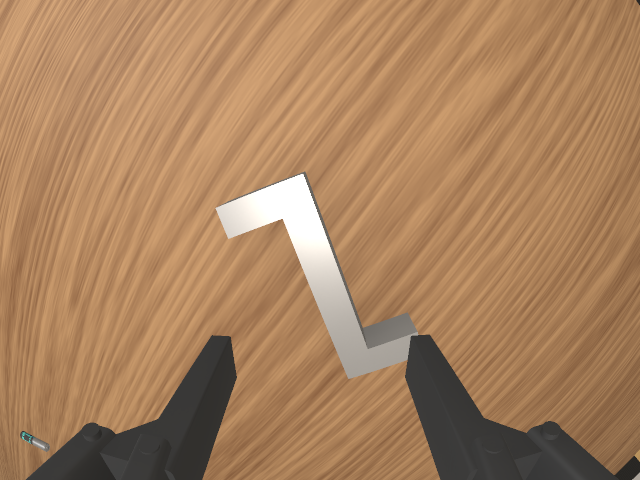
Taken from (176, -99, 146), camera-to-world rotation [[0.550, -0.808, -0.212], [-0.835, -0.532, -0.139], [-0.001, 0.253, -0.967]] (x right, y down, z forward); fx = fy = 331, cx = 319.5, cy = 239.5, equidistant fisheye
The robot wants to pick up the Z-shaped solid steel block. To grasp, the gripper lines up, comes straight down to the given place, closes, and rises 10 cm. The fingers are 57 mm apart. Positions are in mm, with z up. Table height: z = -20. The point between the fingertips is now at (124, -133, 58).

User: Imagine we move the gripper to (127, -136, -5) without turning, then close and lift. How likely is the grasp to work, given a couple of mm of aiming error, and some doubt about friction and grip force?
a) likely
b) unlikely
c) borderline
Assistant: a

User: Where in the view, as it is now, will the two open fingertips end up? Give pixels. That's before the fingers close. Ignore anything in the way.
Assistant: (270, 282) and (385, 281)

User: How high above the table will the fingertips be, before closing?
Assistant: 15 mm
